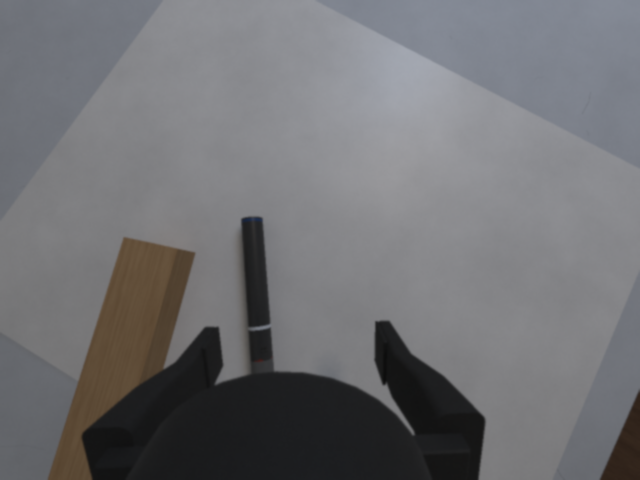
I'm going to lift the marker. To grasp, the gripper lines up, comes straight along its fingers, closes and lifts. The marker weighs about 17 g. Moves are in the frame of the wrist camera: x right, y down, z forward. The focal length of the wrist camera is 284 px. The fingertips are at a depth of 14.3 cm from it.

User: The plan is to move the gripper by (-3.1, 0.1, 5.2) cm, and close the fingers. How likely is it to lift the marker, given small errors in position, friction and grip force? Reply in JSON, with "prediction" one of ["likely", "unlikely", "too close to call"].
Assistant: {"prediction": "too close to call"}
